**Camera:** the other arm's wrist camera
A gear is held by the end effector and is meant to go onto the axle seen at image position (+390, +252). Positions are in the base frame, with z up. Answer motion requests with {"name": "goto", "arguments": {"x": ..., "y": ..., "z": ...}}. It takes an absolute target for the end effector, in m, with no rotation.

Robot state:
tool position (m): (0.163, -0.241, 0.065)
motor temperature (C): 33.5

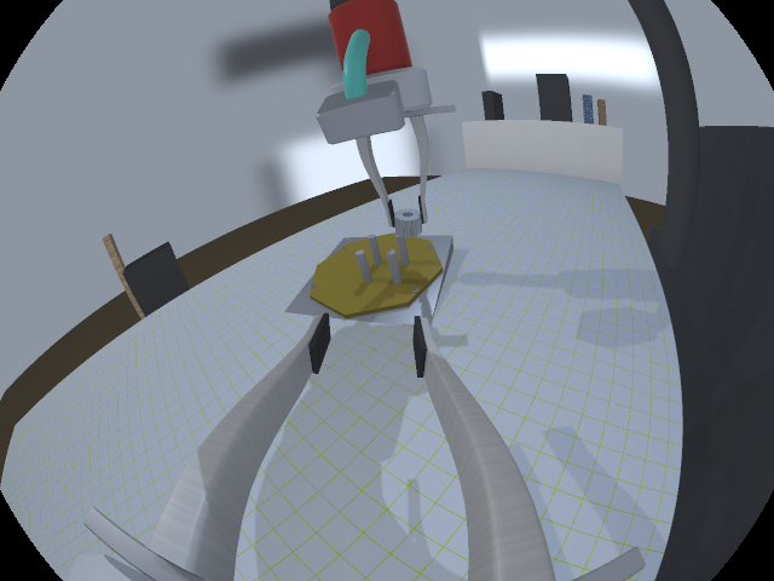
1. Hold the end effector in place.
{"name": "goto", "arguments": {"x": 0.163, "y": -0.241, "z": 0.065}}
